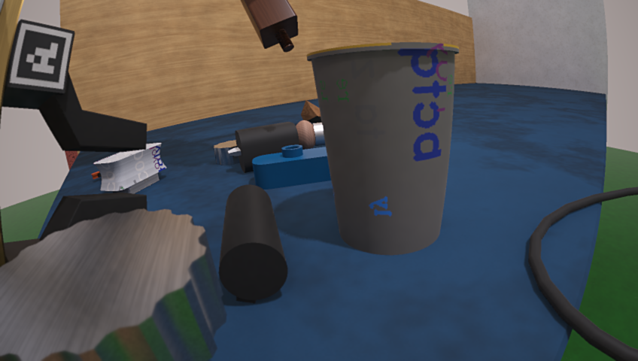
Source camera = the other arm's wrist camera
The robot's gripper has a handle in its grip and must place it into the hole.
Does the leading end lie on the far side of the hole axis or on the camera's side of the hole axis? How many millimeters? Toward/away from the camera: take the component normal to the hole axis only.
Can't tell exactly from this view: probably between 3 mm to the far side and 17 mm to the far side. I'd look again from closer, or from another side.

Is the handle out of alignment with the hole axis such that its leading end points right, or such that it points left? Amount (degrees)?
19° right

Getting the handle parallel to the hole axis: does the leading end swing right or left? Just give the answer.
Left

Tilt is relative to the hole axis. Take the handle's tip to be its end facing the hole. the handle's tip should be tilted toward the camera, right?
no

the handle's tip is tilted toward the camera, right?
yes

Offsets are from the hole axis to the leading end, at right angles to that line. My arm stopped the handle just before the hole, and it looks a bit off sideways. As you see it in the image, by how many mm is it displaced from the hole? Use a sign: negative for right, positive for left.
-5 mm

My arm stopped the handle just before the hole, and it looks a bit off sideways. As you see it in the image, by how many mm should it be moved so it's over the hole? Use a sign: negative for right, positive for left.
+5 mm
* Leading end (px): (288, 48)
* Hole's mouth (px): (291, 147)
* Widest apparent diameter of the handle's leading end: 12 px
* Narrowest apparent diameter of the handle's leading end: 6 px
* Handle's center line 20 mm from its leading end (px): (276, 26)
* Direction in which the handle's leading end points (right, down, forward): [0.44, 0.90, -0.07]
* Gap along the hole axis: 63 mm
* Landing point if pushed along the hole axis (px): (298, 144)
